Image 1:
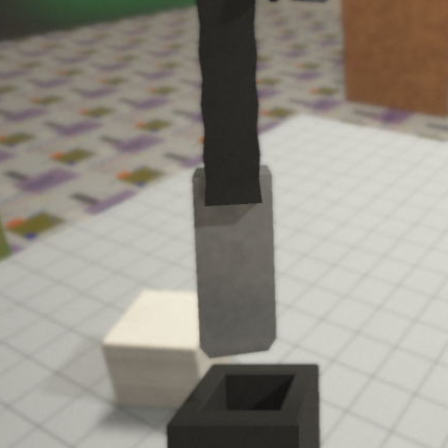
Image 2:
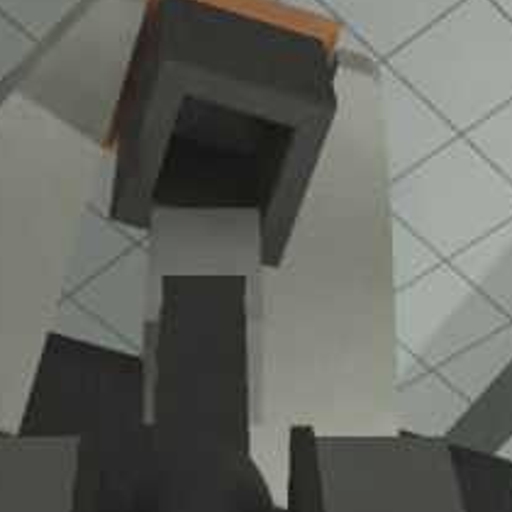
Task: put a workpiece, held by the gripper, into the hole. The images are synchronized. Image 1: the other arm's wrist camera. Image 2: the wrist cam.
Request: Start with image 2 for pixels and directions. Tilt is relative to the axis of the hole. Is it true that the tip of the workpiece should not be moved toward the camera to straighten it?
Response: Yes

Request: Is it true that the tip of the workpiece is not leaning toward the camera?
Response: No

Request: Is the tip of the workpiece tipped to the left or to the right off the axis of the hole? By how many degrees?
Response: right, 1°

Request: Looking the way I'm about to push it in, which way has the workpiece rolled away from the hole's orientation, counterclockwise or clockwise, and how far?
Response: Counterclockwise, 17°.

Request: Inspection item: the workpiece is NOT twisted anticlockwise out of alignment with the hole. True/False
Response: False

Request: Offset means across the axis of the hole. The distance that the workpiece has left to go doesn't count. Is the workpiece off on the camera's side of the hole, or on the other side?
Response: the other side

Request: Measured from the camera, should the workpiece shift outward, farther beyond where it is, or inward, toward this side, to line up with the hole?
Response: Inward

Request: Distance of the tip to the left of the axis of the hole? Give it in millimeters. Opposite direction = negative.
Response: 1.5

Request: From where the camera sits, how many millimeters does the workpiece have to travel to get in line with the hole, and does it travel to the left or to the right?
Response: 1.5 mm, to the right
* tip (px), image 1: (238, 342)
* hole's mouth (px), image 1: (250, 389)
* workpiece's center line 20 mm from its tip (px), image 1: (233, 191)
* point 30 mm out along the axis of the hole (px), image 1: (245, 175)
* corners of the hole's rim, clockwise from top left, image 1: (225, 372), (294, 372), (279, 409), (200, 409)
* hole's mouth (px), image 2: (221, 165)
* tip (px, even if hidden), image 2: (205, 246)
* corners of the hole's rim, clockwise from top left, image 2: (183, 95), (293, 129), (257, 231), (150, 200)
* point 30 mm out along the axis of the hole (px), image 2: (224, 307)
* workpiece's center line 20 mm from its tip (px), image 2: (203, 356)
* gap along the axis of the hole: 8.6 mm
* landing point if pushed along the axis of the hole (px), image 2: (205, 209)
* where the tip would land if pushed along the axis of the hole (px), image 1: (240, 406)

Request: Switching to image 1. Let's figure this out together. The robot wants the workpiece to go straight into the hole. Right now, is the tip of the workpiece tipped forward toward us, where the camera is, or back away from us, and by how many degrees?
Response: Back away from us, 2 degrees.

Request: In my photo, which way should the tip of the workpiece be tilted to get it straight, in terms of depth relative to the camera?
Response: Toward the camera
